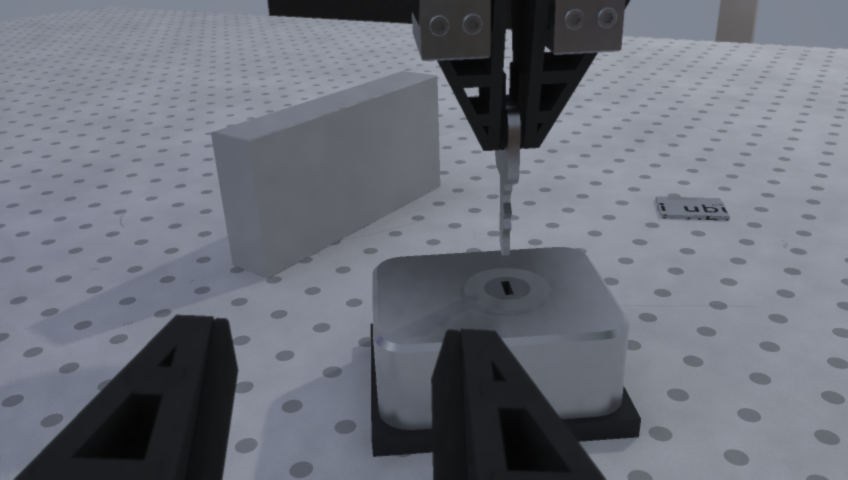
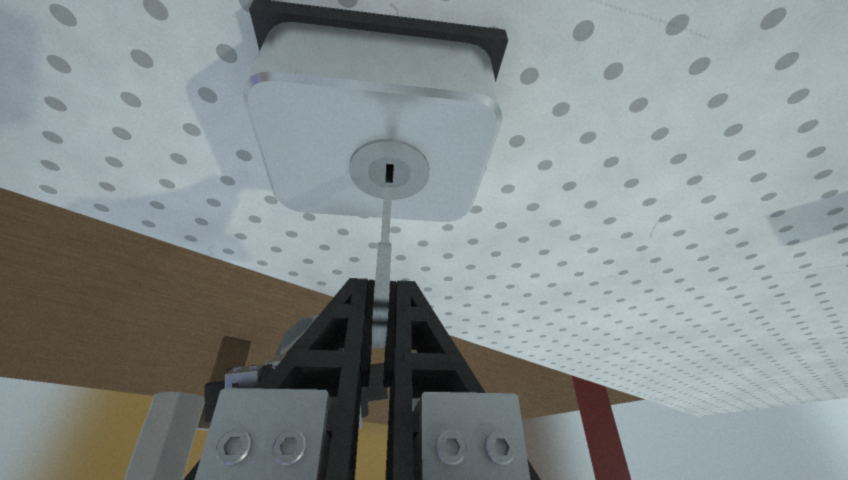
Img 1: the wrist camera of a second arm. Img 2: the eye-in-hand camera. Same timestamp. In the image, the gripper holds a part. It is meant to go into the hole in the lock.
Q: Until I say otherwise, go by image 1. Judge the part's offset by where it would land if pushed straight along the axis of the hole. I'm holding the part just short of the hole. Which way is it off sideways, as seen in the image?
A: Left.

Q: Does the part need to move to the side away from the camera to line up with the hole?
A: No
